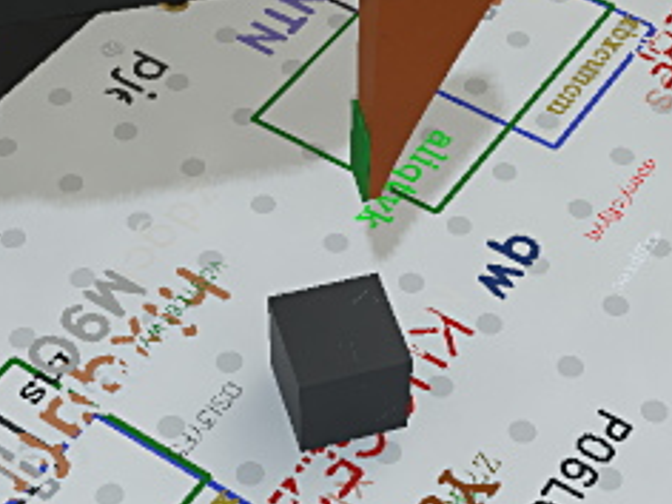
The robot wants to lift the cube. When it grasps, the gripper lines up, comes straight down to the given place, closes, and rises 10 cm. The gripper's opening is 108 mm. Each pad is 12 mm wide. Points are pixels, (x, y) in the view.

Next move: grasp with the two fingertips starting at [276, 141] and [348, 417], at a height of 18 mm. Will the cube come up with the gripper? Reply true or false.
true
